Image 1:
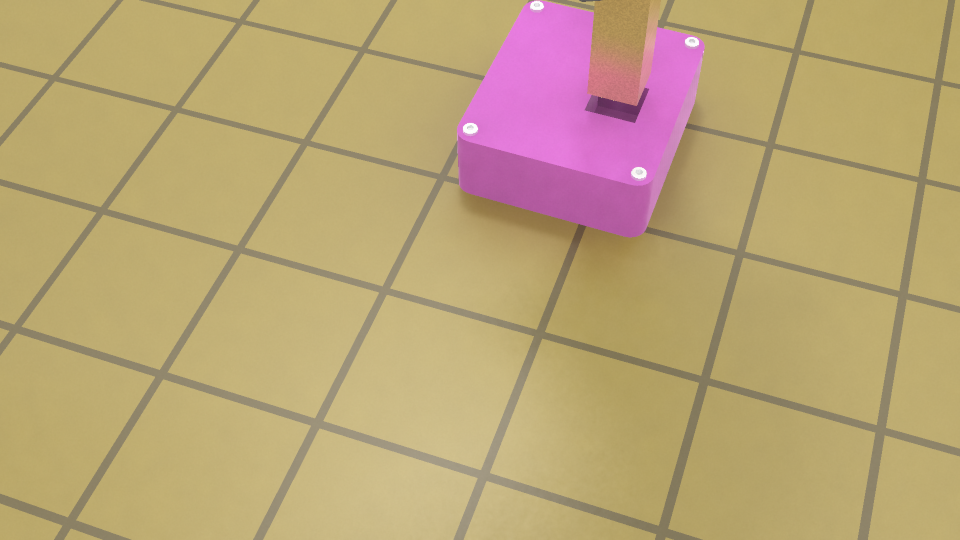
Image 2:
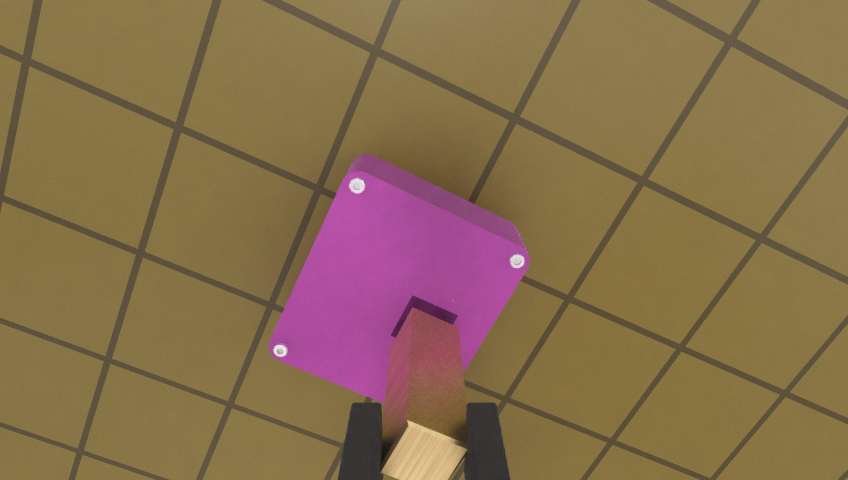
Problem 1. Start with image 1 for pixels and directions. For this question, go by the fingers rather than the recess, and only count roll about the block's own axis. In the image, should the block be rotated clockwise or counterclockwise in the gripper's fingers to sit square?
counterclockwise
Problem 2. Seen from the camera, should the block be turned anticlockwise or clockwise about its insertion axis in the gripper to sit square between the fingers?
Anticlockwise
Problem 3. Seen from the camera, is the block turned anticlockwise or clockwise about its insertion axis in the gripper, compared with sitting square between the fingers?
Clockwise
